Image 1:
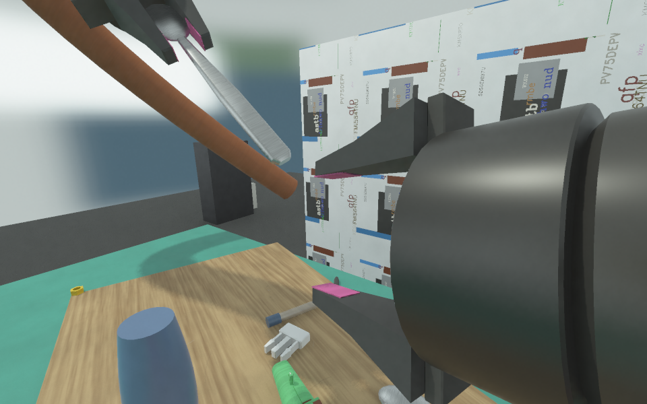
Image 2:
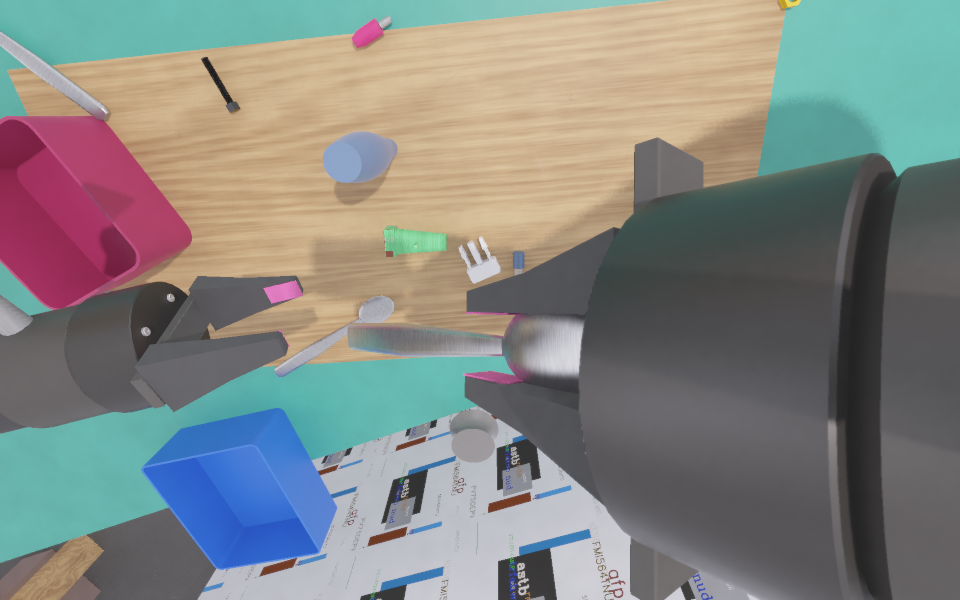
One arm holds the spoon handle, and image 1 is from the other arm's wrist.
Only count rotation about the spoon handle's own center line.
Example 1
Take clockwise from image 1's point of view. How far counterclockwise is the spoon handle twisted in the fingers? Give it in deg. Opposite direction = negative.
-4
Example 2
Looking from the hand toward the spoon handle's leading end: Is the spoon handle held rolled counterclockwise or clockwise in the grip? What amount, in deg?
Counterclockwise, 4°
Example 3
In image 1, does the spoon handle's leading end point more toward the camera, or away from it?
Toward
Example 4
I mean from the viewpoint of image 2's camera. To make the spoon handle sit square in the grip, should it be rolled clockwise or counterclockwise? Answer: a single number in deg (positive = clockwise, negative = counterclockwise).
4
